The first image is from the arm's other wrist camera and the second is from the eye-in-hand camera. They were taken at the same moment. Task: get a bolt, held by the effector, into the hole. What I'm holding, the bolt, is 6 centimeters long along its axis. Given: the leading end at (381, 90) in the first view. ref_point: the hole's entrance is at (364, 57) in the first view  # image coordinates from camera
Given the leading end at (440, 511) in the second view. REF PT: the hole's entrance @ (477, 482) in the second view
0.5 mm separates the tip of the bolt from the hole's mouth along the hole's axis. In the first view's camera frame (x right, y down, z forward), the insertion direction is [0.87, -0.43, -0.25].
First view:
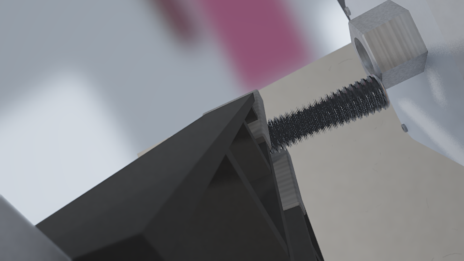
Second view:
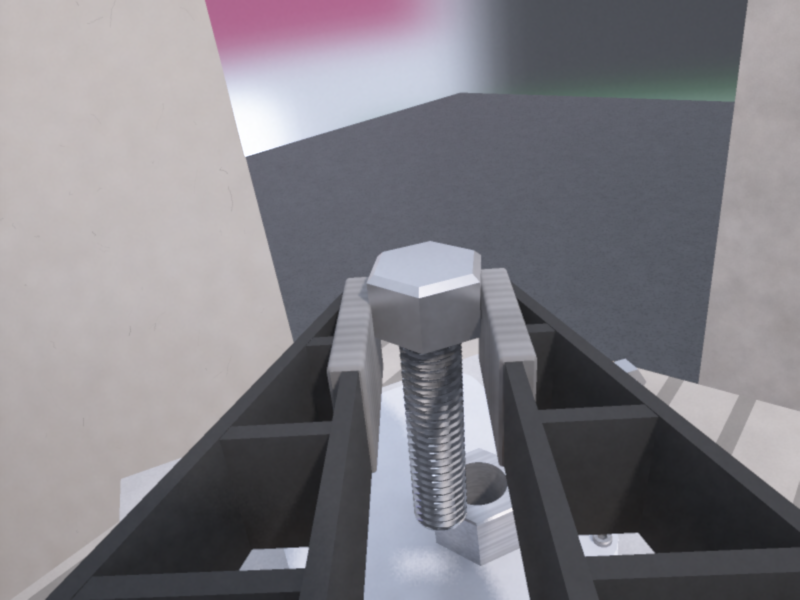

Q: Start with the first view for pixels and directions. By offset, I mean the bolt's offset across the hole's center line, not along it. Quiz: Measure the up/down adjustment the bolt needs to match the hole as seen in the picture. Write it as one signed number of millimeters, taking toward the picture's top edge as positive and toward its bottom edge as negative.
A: +12 mm

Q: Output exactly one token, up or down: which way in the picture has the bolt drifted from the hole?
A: down
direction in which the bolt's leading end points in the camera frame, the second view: [0.08, 0.87, 0.48]

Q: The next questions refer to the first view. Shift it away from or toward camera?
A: Away

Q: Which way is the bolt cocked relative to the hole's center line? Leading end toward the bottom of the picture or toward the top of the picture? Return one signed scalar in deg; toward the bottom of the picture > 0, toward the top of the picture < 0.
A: +2.8

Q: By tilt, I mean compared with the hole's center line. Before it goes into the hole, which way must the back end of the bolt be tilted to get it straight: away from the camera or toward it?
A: The back end must be tilted 1.7° away from the camera.

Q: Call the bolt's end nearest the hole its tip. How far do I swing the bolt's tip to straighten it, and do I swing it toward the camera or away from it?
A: 1.7°, toward the camera
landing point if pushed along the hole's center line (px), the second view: (440, 512)
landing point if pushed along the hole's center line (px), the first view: (383, 89)
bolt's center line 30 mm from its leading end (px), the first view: (289, 129)
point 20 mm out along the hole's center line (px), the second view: (471, 414)
